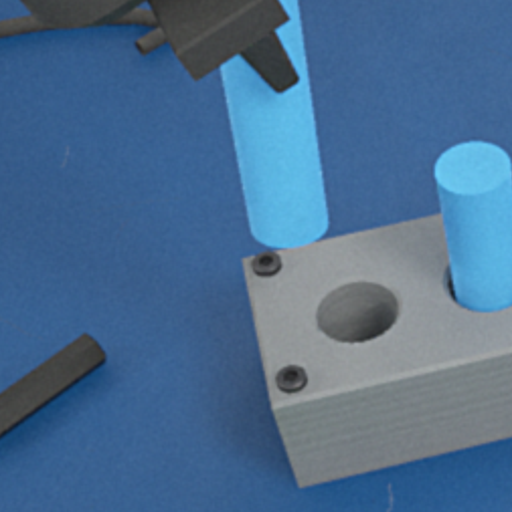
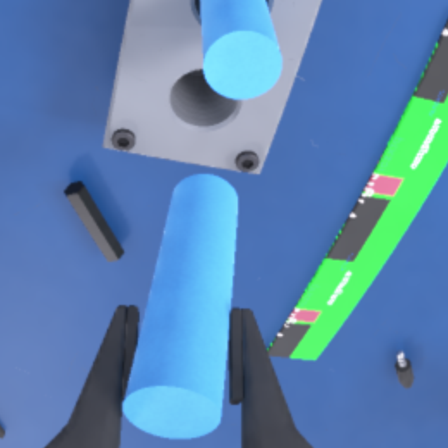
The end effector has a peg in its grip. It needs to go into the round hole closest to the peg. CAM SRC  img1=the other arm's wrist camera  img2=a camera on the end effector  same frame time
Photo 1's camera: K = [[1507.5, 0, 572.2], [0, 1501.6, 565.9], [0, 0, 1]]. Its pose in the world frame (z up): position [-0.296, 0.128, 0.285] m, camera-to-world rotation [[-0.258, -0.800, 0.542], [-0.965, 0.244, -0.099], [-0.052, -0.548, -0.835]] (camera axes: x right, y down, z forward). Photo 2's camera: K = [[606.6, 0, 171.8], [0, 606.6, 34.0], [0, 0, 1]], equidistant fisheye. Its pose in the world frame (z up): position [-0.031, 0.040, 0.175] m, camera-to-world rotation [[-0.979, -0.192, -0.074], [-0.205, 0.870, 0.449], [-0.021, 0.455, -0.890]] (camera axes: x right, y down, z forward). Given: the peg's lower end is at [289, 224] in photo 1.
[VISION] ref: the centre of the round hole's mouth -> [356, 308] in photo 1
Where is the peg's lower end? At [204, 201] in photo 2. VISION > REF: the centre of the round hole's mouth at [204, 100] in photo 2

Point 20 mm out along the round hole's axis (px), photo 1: [340, 243]
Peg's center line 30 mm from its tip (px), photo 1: [268, 94]
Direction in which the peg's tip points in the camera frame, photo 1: [0.00, 0.67, 0.74]
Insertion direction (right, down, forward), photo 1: [0.05, 0.55, 0.83]
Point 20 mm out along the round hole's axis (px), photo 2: [206, 145]
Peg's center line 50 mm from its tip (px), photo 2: [179, 364]
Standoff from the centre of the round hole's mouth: 30 mm
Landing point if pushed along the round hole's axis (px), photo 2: [202, 128]
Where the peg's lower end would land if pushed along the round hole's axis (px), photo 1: [317, 323]

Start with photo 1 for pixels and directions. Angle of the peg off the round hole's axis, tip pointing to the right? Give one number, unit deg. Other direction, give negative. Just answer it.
-5

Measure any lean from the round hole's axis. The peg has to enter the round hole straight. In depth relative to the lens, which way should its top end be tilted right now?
Toward the lens

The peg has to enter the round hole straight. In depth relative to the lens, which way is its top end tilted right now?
Away from the lens

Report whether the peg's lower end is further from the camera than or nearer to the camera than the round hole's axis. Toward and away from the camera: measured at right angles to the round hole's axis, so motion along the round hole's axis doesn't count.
Nearer

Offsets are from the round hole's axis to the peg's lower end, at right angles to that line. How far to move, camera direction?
2 mm away from the camera.

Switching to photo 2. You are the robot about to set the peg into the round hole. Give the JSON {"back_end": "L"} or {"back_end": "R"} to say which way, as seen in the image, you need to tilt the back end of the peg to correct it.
{"back_end": "R"}

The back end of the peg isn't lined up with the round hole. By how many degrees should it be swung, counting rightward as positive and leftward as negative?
+6°
